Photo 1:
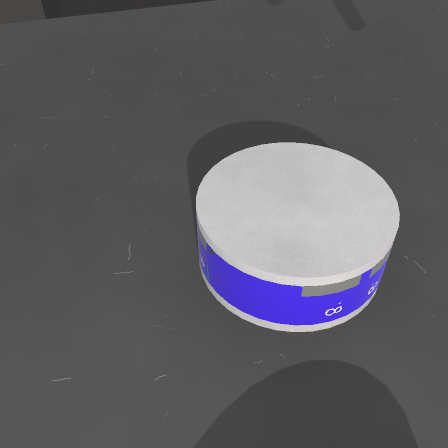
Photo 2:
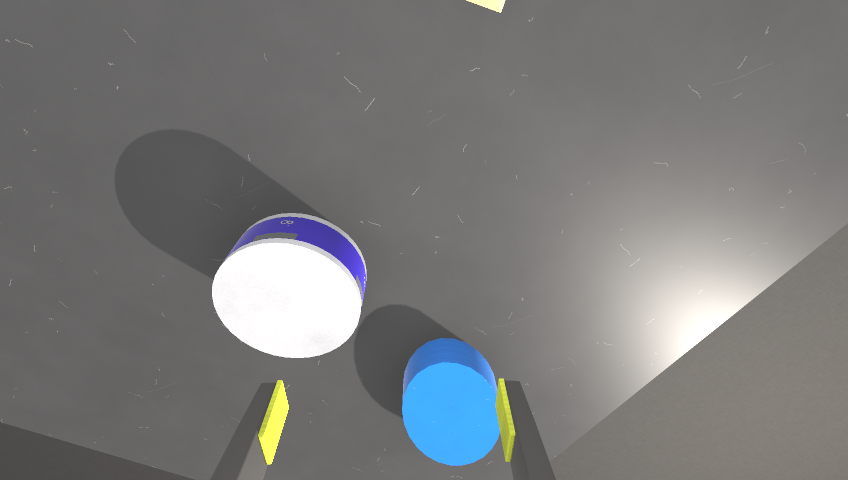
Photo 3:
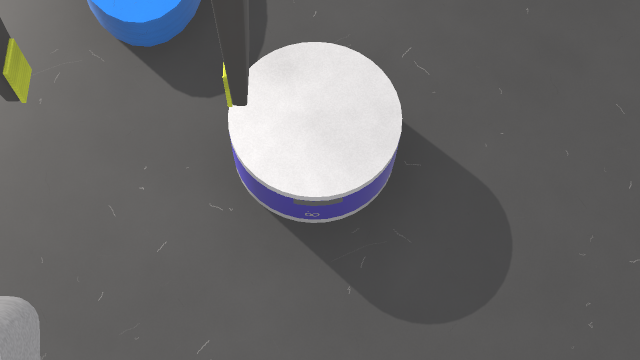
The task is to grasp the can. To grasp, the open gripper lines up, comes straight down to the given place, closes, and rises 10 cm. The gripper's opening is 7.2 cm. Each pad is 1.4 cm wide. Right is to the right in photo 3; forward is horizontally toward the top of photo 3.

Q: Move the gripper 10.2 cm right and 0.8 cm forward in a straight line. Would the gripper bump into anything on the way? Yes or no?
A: No
